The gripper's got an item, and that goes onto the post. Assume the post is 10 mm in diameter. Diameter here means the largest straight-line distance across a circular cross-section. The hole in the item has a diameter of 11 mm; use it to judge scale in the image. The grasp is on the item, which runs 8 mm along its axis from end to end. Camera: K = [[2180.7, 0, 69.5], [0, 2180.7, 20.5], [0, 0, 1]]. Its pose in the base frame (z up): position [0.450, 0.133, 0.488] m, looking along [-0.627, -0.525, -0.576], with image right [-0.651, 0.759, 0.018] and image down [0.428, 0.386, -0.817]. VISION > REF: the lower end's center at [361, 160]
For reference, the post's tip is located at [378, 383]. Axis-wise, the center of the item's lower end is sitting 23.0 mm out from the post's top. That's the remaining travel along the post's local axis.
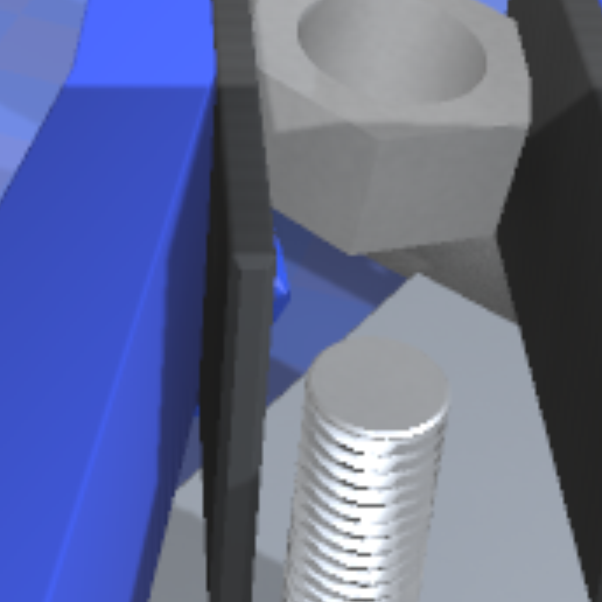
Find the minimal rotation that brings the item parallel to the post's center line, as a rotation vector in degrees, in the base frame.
[5, 4, 0]
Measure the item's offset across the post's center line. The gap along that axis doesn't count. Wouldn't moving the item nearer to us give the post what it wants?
No
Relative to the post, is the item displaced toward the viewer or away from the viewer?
Toward the viewer
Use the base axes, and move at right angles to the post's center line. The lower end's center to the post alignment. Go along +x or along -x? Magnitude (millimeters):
6.1 mm -x
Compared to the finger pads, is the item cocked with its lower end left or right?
left
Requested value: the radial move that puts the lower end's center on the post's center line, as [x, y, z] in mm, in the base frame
[-6.1, -0.2, 0.0]
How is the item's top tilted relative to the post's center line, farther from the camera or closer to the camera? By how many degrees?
1.3° farther
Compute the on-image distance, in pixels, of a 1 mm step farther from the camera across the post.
10.4
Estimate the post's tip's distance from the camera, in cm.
15.0 cm
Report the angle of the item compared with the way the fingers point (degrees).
84.5
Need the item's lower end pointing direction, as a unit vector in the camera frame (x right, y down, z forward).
[-0.13, 0.81, 0.57]
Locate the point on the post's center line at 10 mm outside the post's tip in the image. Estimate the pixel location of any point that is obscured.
[394, 271]
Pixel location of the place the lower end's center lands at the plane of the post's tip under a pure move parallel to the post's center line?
[328, 434]
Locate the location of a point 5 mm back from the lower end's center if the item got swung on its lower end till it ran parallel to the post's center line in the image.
[369, 92]
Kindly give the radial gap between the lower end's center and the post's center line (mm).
6.1
